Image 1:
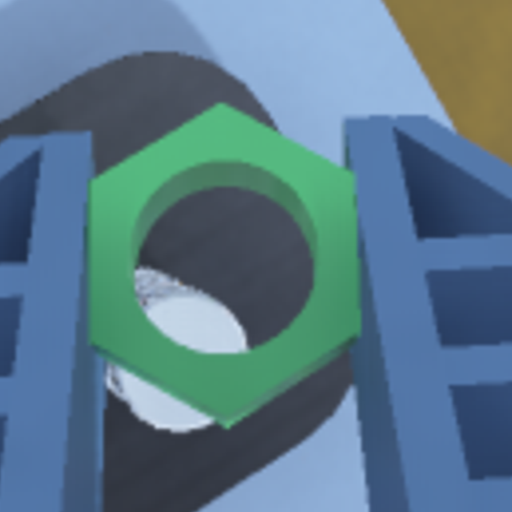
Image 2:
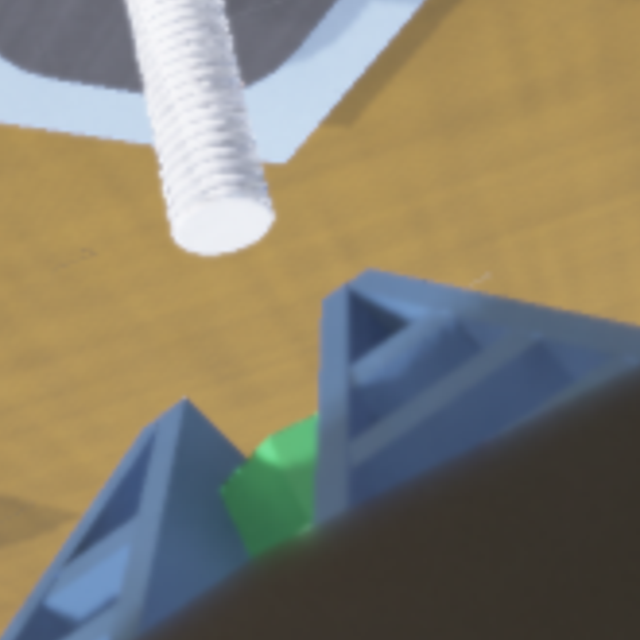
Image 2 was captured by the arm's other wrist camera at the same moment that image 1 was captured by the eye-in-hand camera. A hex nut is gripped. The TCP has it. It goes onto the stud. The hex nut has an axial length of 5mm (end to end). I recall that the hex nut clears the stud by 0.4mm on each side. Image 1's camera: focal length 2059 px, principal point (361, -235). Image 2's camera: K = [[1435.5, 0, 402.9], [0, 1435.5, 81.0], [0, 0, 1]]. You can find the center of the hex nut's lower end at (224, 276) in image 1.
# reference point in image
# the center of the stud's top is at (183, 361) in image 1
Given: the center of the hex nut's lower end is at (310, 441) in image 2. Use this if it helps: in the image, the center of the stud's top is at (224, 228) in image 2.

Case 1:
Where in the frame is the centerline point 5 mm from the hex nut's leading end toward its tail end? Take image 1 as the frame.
(224, 255)
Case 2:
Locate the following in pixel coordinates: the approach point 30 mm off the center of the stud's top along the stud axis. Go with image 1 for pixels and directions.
(330, 468)
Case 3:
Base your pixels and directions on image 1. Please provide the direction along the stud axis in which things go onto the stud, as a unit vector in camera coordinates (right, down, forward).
[-0.23, 0.17, 0.96]
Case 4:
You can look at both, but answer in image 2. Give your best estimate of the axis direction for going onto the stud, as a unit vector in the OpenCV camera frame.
[-0.26, -0.78, 0.57]
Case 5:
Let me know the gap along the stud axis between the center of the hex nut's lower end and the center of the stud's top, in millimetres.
12.1 mm
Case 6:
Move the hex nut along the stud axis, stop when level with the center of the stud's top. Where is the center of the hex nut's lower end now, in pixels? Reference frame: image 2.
(265, 253)
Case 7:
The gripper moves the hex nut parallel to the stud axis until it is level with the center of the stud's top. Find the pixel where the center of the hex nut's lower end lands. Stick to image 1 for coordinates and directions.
(179, 258)
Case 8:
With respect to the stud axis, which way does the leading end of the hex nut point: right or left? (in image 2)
left
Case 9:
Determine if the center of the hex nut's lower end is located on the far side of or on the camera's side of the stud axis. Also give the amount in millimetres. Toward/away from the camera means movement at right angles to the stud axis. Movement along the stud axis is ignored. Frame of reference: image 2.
far side, 3.9 mm
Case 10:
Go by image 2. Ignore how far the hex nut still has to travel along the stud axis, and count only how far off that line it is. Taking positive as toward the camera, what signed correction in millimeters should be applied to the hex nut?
+3.9 mm
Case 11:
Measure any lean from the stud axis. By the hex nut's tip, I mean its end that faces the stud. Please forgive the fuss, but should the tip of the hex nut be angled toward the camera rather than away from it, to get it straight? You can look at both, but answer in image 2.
No
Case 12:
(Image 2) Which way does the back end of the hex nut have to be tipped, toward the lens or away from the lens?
Toward the lens
